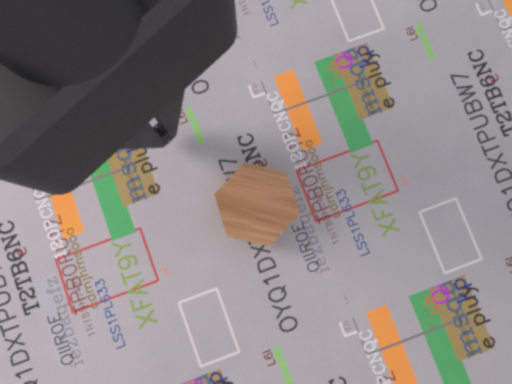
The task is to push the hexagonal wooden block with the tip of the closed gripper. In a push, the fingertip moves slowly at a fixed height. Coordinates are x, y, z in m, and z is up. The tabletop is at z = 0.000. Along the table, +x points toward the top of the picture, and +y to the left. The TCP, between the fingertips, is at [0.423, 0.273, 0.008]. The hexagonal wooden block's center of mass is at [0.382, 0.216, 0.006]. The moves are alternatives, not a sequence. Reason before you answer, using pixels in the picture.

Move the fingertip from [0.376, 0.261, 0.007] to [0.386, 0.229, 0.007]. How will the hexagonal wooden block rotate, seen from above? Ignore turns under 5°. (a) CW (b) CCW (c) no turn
Center of mass: [257, 204]
Path: [183, 214] to [235, 198]
Looking along the push, its line passes 0.008 m left of the center of mass.
Pushing on the left turns it clockwise.
Answer: a

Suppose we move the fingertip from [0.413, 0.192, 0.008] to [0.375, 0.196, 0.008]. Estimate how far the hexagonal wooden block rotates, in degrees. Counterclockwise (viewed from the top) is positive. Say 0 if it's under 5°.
Center of mass: [257, 204]
Path: [296, 153] to [290, 215]
Looking along the push, its line passes 0.021 m left of the center of mass.
Pushing on the left turns it clockwise.
Answer: -40

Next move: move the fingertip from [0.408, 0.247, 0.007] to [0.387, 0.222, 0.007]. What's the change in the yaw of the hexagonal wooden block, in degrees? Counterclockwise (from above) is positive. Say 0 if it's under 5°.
Center of mass: [257, 204]
Path: [207, 162] to [247, 196]
The line of the push goes through the center of mass.
That leaves almost no lever to turn it.
Answer: 0

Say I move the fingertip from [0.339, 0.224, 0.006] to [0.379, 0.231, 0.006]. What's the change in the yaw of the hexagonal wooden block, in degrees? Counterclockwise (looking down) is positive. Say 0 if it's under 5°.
Center of mass: [257, 204]
Path: [244, 275] to [233, 209]
Looking along the push, its line passes 0.015 m left of the center of mass.
Pushing on the left turns it clockwise.
Answer: -35

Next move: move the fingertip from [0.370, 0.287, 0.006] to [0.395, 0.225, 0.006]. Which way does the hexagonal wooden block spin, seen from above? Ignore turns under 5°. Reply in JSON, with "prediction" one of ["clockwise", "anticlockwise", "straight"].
Center of mass: [257, 204]
Path: [140, 223] to [243, 182]
Looking along the push, its line passes 0.016 m left of the center of mass.
Pushing on the left turns it clockwise.
Answer: {"prediction": "clockwise"}
